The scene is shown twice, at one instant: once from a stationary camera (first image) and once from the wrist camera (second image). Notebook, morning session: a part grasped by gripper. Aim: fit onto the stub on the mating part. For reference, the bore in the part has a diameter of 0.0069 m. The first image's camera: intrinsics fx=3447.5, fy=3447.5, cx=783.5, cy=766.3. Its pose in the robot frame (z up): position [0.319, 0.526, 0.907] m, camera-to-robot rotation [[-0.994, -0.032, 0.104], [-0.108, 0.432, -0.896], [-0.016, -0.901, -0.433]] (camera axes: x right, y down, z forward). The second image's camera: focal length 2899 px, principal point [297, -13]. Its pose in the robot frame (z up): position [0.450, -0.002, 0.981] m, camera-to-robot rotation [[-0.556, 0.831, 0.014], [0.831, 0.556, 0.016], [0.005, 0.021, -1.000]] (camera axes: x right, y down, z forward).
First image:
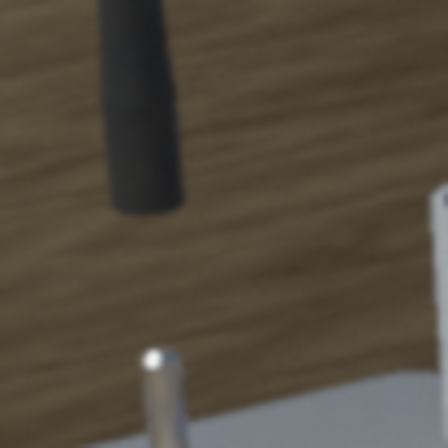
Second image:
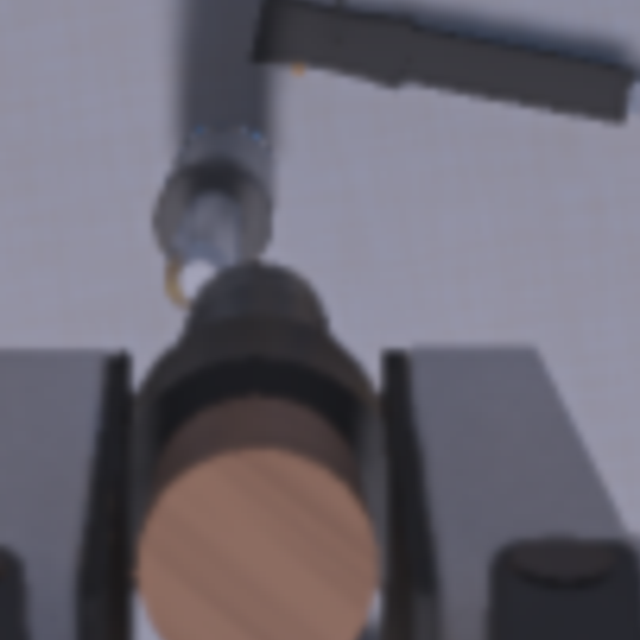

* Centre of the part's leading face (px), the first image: [148, 206]
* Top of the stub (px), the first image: [159, 349]
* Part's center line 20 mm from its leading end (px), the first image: [136, 80]
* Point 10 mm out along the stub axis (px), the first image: [153, 290]
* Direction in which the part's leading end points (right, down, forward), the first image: [0.01, 0.90, 0.44]
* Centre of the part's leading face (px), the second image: [256, 334]
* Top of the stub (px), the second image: [199, 280]
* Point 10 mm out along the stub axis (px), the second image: [195, 295]
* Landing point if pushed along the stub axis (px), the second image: [259, 293]
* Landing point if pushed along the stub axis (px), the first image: [163, 360]
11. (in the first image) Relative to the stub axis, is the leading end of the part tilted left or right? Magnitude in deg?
0 degrees
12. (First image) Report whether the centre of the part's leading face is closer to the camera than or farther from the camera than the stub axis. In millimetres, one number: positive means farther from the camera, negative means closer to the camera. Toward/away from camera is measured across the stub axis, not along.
-5.3
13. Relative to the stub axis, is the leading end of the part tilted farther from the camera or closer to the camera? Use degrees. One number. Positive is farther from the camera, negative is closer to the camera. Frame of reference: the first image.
0
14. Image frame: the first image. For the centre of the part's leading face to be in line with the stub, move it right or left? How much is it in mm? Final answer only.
0.4 mm left
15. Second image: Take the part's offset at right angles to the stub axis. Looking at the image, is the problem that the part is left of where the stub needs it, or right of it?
It's right of it.
